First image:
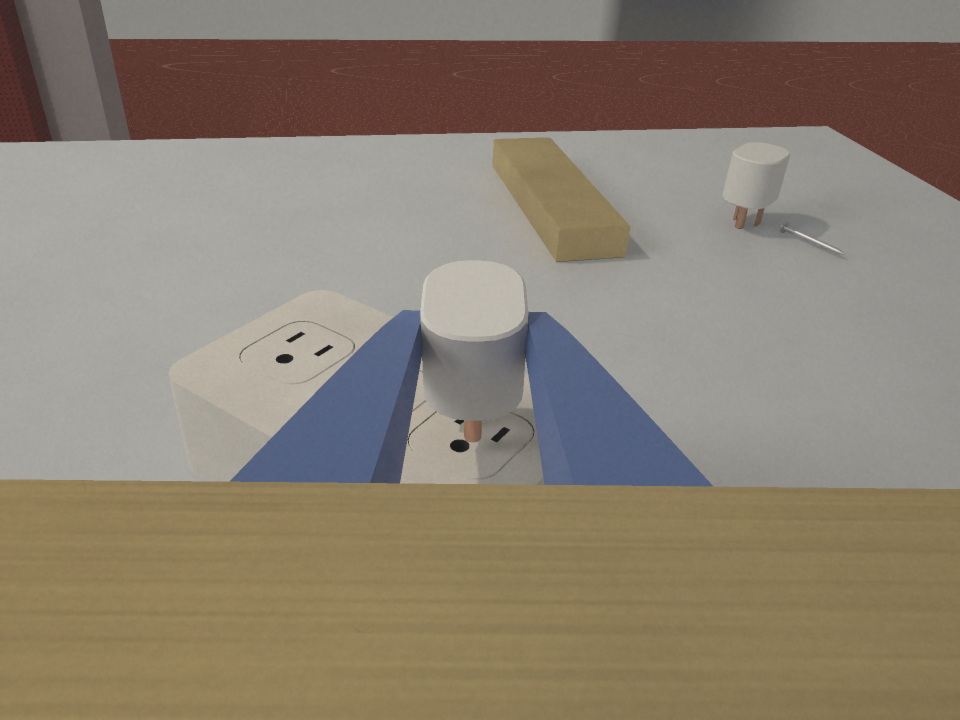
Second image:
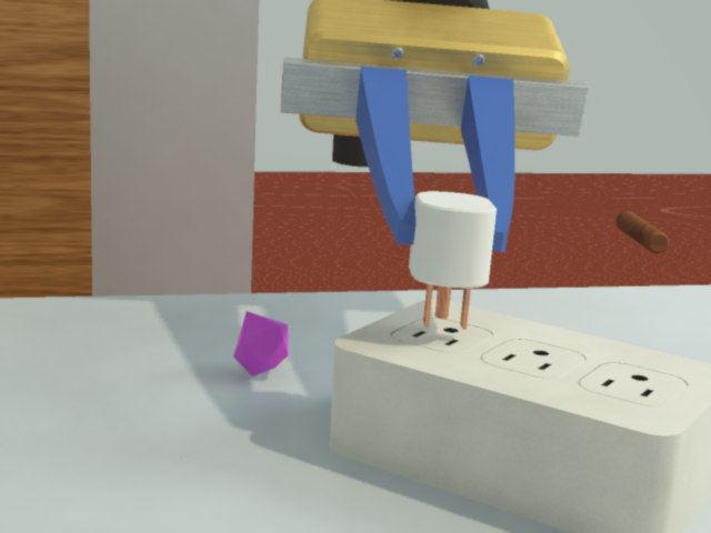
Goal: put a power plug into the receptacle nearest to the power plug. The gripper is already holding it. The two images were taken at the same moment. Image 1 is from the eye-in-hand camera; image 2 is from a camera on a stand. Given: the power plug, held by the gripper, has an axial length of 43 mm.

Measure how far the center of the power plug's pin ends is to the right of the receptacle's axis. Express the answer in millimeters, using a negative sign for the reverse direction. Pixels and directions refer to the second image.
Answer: -0.2
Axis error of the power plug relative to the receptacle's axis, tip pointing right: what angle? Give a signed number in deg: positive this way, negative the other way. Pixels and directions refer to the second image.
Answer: -1.4
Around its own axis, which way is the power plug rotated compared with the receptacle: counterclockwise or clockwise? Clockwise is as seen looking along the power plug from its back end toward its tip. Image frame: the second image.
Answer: counterclockwise
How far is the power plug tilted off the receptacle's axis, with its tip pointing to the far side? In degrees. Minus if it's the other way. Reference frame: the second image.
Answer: -3.7
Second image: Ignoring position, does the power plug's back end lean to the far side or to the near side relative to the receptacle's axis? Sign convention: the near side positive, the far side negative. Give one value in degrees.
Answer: -3.7
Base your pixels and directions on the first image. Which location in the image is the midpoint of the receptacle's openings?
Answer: [471, 434]
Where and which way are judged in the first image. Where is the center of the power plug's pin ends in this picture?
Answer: [473, 423]
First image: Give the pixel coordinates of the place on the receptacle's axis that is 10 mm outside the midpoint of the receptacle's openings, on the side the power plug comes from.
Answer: [473, 407]
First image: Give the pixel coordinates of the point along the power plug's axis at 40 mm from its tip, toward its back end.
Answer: [474, 304]
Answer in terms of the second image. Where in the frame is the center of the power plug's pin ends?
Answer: [443, 322]
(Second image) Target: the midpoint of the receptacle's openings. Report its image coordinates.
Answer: [442, 334]
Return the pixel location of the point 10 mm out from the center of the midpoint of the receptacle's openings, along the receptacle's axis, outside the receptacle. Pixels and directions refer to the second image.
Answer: [444, 306]
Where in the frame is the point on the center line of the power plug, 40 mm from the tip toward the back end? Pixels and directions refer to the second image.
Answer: [454, 207]
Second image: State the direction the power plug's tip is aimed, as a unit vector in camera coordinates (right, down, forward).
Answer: [-0.08, 0.97, 0.21]
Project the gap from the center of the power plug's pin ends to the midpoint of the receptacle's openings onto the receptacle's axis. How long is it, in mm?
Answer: 4.4 mm
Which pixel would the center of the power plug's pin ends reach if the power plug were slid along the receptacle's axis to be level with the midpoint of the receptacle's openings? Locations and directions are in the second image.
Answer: [442, 334]
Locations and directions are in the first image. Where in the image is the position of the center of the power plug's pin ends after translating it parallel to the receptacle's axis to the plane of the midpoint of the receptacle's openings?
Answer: [472, 435]
